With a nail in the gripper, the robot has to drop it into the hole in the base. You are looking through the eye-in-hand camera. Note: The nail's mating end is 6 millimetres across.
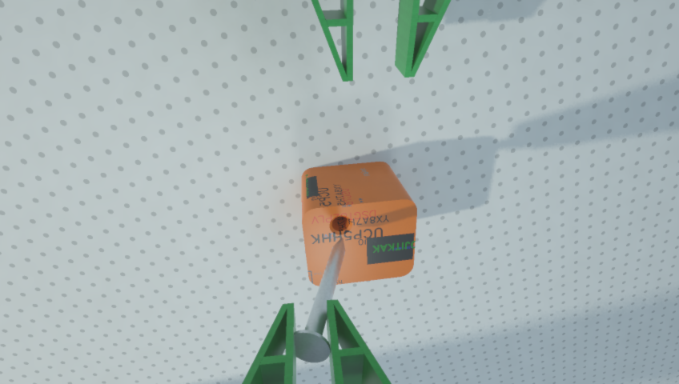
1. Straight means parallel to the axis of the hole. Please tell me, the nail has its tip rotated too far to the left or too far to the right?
Too far to the right.
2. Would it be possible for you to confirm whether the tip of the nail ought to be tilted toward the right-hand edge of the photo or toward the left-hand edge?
It ought to be tilted toward the left-hand edge.
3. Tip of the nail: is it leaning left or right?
Right.
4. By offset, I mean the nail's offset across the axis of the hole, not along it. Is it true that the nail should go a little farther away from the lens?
No
